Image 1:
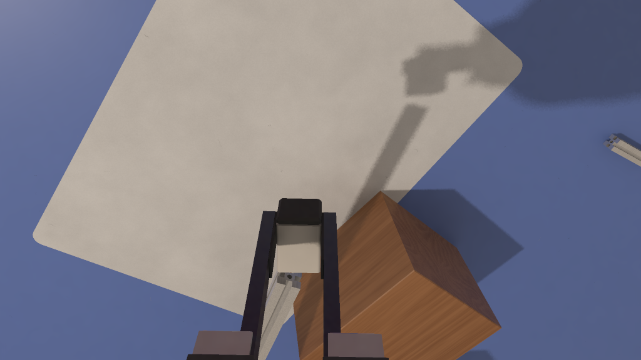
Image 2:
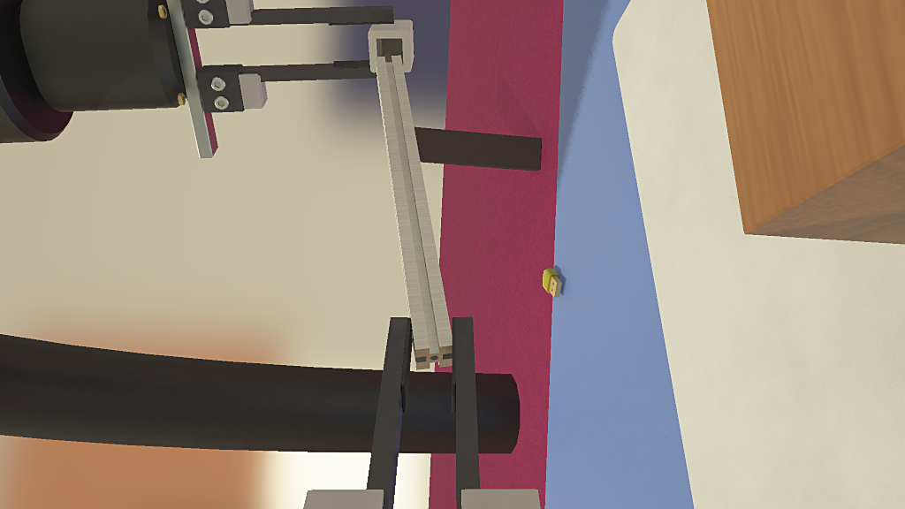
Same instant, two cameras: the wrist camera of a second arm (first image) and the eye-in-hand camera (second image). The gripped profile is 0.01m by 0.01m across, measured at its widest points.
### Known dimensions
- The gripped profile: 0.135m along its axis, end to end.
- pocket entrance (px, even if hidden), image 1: (299, 260)
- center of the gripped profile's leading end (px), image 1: (289, 276)
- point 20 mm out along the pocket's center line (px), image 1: (299, 299)
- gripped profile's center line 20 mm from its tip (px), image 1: (275, 307)
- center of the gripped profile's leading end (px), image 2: (388, 67)
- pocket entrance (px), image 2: (389, 51)
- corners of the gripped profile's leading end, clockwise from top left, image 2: (375, 56), (400, 55), (401, 77), (377, 78)
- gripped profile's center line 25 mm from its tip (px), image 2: (394, 105)
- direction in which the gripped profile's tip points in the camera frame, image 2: [-0.15, -0.75, 0.65]
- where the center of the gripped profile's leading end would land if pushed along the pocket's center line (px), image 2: (390, 61)
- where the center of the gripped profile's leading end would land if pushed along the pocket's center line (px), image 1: (289, 259)

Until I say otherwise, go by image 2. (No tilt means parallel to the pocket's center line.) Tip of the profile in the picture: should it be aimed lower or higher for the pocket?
lower

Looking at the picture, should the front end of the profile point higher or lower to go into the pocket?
lower

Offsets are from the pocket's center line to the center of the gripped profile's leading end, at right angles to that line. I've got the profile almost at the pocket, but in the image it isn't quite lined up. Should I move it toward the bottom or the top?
top

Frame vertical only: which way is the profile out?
Toward the bottom

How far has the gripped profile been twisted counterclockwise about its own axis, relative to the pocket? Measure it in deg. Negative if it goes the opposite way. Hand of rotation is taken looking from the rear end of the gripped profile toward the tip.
0
